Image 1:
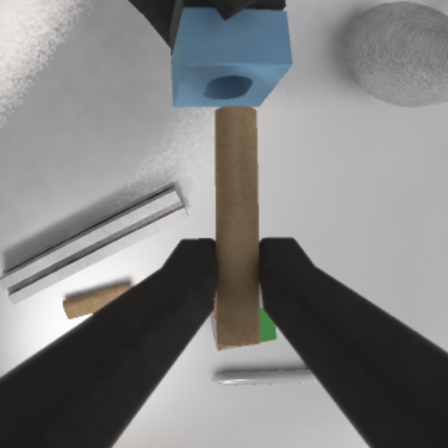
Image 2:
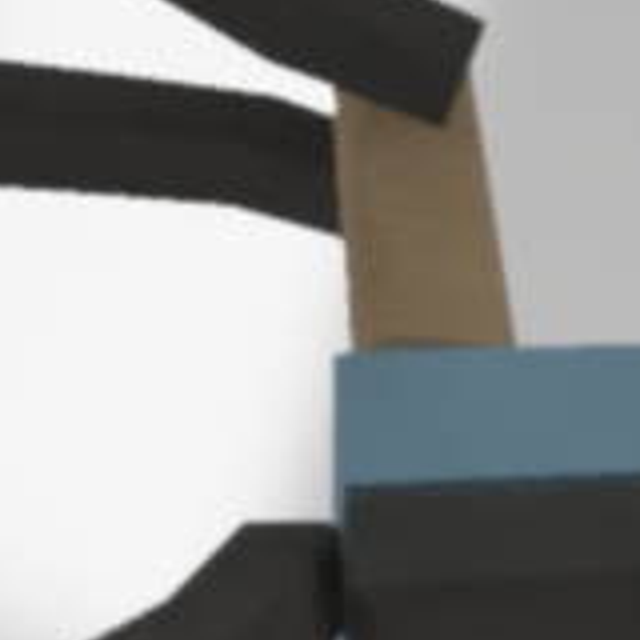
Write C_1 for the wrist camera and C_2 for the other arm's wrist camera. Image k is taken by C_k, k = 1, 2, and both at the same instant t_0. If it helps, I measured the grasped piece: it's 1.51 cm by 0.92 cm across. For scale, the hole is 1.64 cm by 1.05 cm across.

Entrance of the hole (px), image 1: [227, 88]
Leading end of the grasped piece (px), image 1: [236, 115]
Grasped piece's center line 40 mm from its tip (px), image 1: [238, 296]
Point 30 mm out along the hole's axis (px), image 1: [236, 214]
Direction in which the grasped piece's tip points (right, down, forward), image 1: [-0.01, -1.00, 0.02]
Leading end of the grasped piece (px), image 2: [437, 375]
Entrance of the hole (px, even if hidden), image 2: [503, 440]
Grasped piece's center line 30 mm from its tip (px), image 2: [410, 150]
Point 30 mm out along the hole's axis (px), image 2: [463, 211]
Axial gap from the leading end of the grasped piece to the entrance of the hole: 8.3 mm
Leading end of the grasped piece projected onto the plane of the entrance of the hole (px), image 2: [448, 446]
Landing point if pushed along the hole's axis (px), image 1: [233, 81]
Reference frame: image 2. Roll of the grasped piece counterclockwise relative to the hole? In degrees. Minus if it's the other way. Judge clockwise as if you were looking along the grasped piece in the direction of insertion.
14
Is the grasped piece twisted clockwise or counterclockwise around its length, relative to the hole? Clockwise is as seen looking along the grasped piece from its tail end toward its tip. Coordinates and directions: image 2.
Counterclockwise
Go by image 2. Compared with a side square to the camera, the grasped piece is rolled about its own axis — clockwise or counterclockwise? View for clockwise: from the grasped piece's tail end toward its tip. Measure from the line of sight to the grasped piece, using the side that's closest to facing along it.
Counterclockwise
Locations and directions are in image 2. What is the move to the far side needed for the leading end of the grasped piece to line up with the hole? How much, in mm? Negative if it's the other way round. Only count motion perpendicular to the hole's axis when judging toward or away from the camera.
0.4
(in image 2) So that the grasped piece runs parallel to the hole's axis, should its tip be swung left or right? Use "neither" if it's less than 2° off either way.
neither
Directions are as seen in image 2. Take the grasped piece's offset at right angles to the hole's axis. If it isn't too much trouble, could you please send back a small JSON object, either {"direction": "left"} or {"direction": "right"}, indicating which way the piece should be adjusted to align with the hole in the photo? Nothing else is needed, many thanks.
{"direction": "right"}
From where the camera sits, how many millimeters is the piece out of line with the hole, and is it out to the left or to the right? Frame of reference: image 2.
4.7 mm, to the left
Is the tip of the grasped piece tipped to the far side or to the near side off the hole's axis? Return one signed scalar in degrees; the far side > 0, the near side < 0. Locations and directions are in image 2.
3
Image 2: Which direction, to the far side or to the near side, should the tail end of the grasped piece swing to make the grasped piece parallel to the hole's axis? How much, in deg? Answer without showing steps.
Far side, 3°
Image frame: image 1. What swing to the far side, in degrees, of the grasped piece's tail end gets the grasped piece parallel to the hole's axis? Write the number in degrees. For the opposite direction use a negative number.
0
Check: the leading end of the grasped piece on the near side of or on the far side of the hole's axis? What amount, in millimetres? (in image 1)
Near side, 4.5 mm
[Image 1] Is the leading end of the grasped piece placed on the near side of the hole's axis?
Yes
